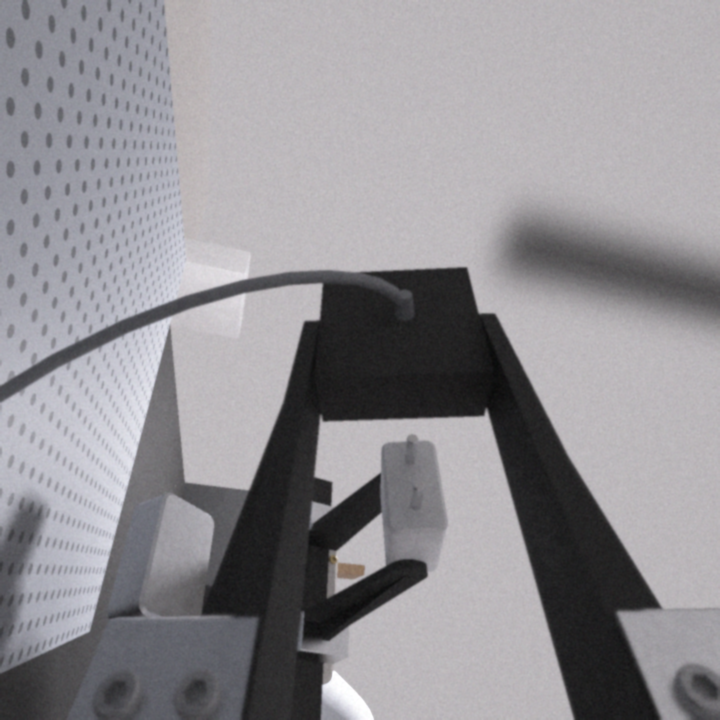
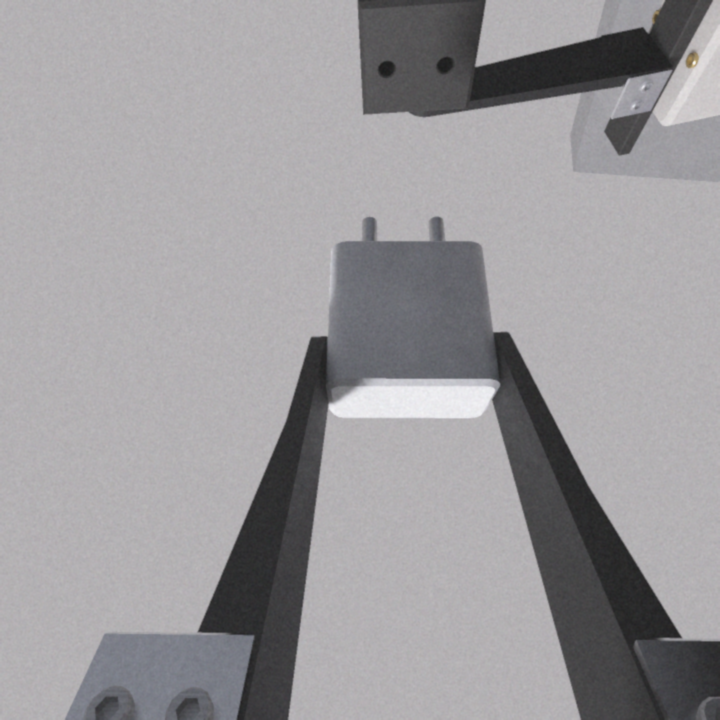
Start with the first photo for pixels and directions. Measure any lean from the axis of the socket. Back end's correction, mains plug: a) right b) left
a
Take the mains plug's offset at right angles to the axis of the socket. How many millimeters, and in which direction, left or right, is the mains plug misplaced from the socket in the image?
4.3 mm, right
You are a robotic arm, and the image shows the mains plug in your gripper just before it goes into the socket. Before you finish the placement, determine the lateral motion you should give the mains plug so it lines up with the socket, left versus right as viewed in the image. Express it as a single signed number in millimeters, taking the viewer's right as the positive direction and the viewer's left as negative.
-4.3 mm
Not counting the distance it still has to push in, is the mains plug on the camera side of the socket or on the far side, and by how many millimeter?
On the far side, 8.1 mm.
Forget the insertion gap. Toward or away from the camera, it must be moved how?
Toward the camera
